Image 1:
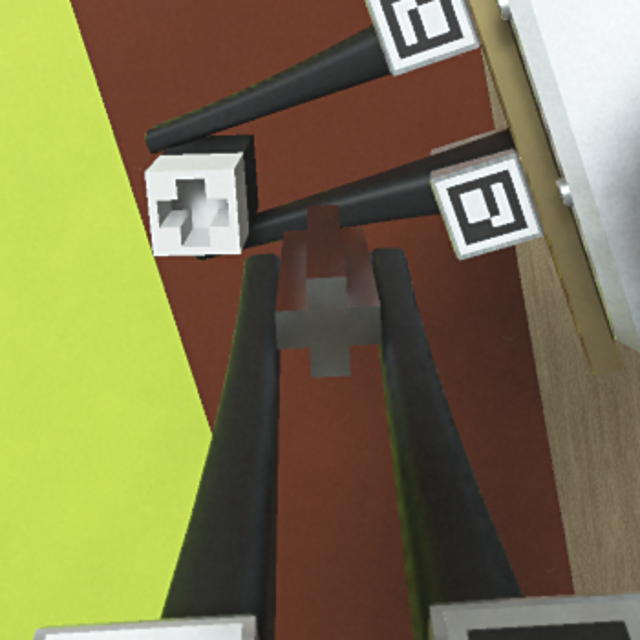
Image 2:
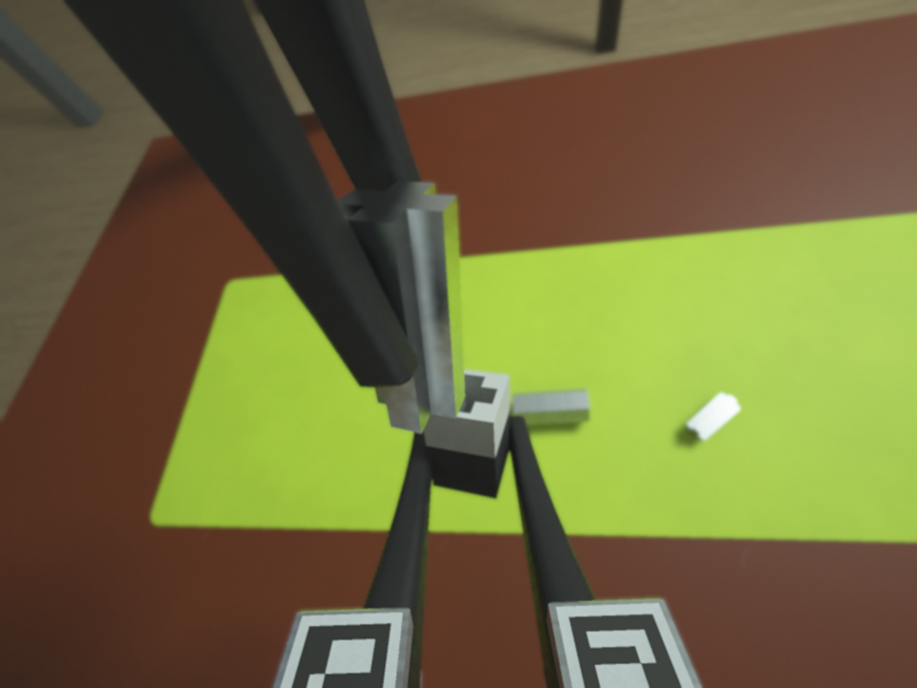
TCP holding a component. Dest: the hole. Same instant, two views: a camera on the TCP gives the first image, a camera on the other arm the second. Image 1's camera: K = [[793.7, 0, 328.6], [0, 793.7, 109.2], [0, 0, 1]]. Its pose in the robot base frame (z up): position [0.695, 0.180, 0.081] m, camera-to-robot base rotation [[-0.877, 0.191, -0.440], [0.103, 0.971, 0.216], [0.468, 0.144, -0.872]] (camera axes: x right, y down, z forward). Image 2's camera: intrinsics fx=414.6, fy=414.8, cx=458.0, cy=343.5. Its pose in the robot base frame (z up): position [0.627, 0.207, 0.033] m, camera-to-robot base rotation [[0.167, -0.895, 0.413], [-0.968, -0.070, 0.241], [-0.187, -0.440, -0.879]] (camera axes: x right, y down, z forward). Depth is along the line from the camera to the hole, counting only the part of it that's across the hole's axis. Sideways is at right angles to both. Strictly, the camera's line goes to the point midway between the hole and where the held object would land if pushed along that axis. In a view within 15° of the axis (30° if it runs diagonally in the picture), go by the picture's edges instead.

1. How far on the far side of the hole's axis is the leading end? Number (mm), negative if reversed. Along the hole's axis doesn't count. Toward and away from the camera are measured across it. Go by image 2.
-24.0

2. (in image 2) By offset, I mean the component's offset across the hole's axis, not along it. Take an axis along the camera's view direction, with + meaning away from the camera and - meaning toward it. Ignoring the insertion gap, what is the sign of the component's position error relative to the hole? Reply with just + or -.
-

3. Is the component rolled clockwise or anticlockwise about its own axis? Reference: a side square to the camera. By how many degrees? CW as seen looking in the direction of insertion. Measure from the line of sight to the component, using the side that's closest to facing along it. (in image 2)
26° clockwise

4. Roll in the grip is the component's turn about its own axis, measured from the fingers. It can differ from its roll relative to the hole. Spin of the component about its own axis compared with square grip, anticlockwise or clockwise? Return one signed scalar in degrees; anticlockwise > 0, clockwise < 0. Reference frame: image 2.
0

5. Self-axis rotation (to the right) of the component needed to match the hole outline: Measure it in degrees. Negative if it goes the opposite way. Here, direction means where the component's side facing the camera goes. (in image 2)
0

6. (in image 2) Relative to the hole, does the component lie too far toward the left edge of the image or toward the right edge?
It lies too far toward the left edge.

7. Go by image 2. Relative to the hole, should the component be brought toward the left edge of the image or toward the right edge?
It should be brought toward the right edge.

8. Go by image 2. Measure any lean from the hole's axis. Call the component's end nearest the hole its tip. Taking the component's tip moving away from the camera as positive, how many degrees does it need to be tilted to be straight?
-5°

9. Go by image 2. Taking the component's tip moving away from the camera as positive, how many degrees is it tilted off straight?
5°
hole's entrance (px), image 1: (193, 213)
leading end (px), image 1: (324, 243)
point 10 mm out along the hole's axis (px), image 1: (180, 233)
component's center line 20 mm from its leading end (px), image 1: (326, 292)
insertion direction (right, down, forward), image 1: [0.05, -0.22, 0.97]
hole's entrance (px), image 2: (466, 392)
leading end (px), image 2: (421, 399)
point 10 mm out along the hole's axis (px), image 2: (463, 356)
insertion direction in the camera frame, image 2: [0.07, 0.84, 0.54]
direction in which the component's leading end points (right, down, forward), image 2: [0.04, 0.79, 0.61]
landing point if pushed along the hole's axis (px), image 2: (434, 482)
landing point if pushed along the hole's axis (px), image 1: (330, 202)
